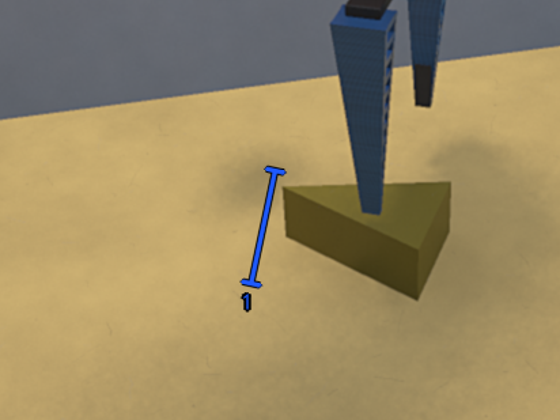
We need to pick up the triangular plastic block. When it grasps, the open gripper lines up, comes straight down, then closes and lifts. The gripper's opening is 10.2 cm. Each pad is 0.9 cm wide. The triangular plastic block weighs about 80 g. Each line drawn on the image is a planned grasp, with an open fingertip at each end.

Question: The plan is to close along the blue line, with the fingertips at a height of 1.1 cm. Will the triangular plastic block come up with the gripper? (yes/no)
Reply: no
